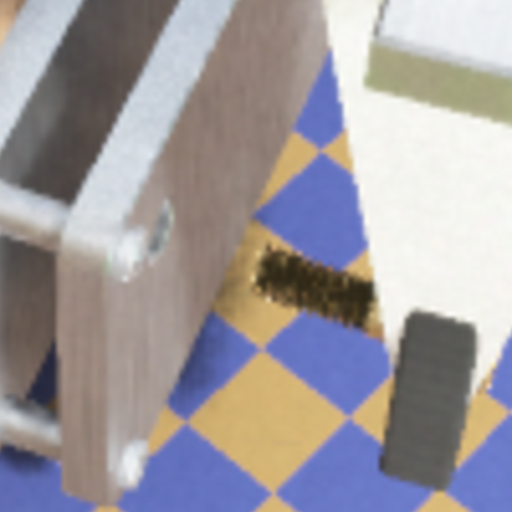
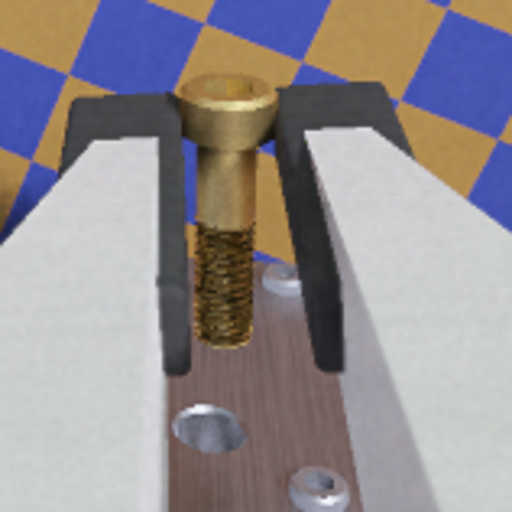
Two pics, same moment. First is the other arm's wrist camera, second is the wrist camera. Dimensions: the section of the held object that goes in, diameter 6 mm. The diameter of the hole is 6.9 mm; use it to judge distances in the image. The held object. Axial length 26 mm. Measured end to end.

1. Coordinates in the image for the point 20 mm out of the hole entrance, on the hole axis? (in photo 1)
[339, 291]
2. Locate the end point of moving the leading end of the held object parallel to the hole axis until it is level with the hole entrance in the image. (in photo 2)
[217, 430]
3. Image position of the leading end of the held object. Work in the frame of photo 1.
[258, 268]
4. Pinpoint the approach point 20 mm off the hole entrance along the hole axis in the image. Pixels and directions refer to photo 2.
[220, 254]
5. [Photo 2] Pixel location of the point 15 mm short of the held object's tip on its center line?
[225, 196]
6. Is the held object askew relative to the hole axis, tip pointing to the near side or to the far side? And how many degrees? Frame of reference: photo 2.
2° to the near side
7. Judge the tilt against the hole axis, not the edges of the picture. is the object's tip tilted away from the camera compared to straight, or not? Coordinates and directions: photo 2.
no
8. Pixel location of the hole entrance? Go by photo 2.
[210, 428]
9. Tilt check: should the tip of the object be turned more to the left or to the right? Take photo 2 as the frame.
left
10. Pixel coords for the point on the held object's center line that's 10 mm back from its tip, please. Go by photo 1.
[348, 299]
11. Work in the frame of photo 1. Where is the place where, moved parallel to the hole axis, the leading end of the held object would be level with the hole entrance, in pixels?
[159, 234]
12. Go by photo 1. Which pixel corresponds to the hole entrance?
[162, 230]
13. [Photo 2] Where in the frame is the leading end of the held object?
[222, 335]
